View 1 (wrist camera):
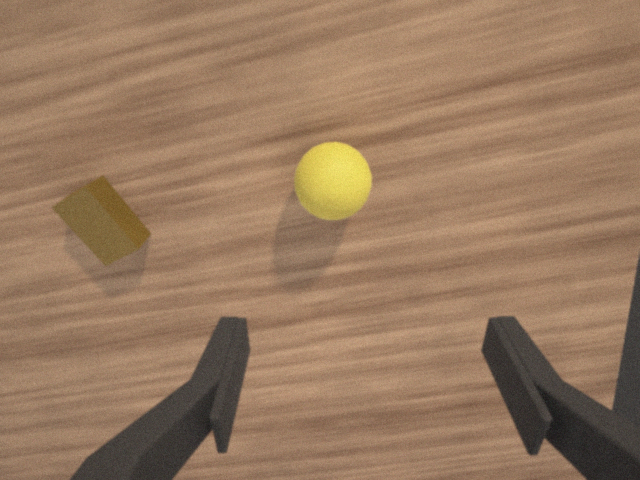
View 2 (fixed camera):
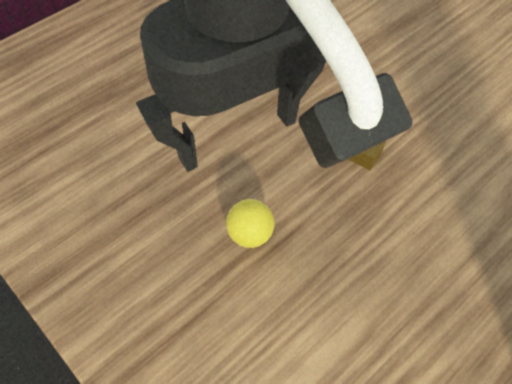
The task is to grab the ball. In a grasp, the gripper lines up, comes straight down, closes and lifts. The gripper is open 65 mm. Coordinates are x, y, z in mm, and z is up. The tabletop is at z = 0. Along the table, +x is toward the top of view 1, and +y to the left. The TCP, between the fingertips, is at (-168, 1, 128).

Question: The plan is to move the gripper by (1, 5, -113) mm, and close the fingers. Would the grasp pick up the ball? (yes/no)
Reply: yes

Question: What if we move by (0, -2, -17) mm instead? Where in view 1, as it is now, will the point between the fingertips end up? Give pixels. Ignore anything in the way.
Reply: (367, 296)

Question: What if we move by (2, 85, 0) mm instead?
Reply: (60, 324)

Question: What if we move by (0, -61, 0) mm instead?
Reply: (589, 336)

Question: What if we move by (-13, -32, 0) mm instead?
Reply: (474, 368)
